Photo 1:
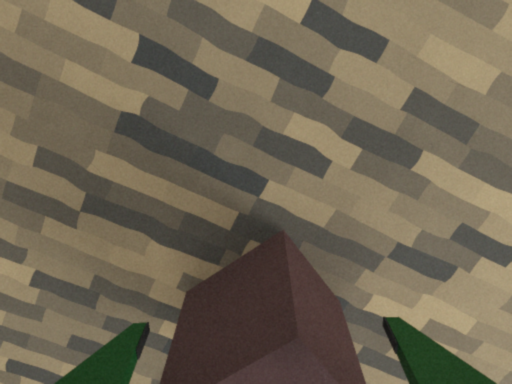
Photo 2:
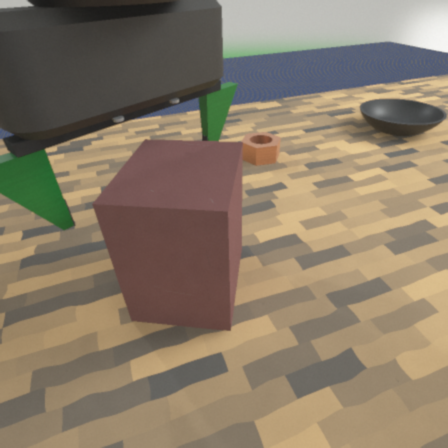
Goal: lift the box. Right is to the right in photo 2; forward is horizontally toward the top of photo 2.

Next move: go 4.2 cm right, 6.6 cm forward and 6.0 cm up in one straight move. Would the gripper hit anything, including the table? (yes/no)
no
